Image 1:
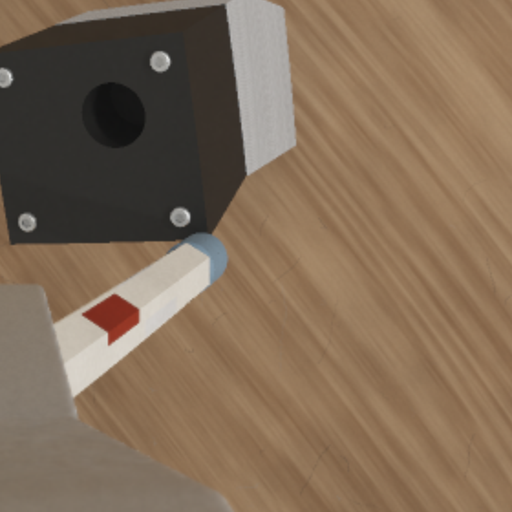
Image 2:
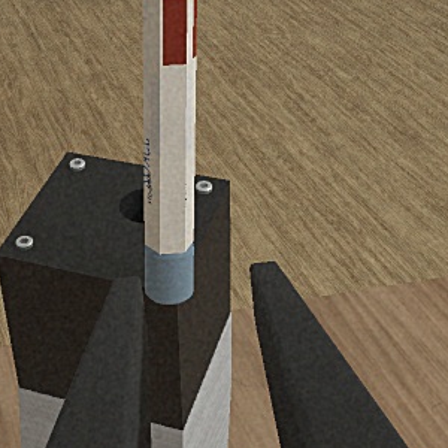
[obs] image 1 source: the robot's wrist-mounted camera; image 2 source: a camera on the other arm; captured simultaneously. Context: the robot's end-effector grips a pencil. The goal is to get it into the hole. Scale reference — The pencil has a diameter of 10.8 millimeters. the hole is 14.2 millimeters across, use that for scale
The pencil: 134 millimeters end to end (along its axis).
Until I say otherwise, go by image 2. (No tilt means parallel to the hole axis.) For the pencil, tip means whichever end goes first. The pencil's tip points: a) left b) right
a
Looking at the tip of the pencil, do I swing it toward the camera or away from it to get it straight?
Away
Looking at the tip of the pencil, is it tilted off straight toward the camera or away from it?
Toward
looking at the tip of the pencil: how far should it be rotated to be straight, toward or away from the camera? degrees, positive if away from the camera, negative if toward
+10.3°
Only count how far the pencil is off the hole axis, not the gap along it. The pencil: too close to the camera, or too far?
Too close
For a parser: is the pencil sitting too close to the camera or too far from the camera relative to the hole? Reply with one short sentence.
It is too close to the camera.
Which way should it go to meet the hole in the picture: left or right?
Left
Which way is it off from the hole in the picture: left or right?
Right
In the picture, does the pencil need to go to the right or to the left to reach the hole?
It needs to go to the left.
